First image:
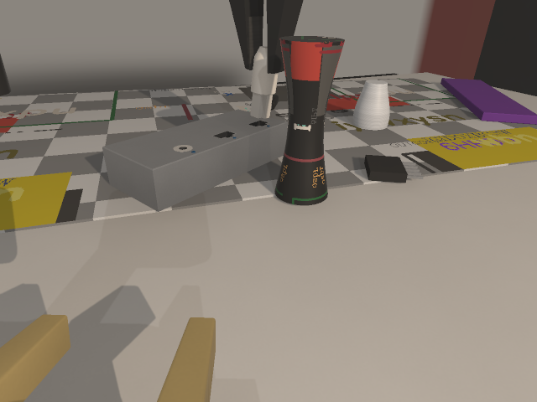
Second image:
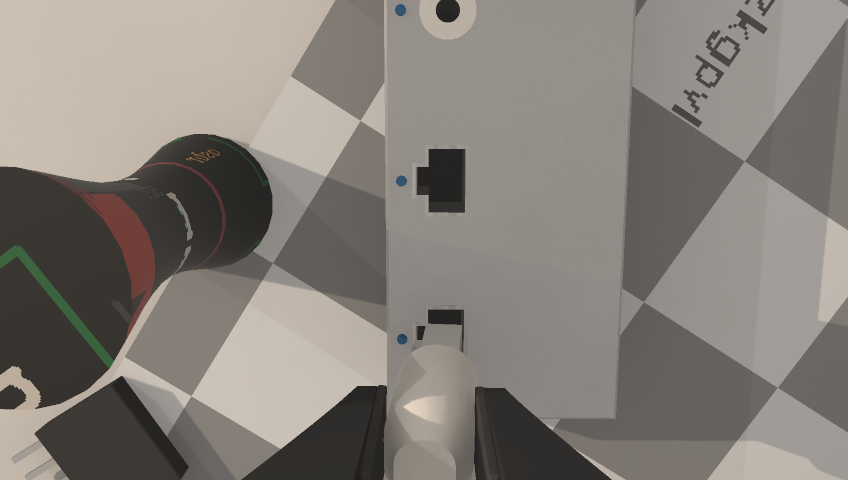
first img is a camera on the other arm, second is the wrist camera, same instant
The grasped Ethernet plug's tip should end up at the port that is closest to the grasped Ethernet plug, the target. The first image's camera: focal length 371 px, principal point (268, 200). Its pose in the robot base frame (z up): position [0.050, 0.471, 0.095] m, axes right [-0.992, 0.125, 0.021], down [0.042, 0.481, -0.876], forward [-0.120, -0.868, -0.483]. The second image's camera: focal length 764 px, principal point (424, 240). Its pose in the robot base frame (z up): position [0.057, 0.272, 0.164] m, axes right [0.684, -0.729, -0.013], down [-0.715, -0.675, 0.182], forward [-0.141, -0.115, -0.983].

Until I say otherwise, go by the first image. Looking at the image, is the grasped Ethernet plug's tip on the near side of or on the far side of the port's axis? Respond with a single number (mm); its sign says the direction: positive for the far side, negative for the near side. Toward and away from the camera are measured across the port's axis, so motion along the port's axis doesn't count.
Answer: 1
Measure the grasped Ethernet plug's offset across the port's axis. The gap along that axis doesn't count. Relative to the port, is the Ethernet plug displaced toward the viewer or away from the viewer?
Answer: Away from the viewer
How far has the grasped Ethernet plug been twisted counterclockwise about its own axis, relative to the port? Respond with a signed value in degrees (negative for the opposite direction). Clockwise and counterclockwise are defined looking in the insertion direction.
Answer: -1
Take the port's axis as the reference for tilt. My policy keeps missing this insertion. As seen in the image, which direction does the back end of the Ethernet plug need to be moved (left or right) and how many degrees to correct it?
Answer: Left, 6 degrees
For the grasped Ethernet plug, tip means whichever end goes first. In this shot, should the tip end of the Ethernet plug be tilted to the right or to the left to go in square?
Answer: It should be tilted to the right.
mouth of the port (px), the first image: (258, 123)
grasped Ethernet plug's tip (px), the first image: (260, 116)
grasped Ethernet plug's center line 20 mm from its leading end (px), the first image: (264, 84)
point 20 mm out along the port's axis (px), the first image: (258, 91)
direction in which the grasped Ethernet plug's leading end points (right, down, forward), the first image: [-0.13, 0.88, 0.47]
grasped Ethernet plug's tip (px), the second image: (443, 352)
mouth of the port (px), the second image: (445, 339)
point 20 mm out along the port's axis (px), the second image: (447, 376)
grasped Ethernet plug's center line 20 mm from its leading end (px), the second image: (435, 402)
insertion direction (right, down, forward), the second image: [0.01, -0.18, 0.98]
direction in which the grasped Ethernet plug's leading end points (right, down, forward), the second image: [0.09, -0.26, 0.96]
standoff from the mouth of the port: 5 mm
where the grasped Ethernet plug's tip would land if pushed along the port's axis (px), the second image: (443, 345)
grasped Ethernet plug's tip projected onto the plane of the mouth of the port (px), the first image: (260, 123)
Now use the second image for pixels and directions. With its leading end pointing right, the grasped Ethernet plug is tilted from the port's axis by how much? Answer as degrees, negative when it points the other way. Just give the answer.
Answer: 4
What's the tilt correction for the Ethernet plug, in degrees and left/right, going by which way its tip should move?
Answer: 4° left
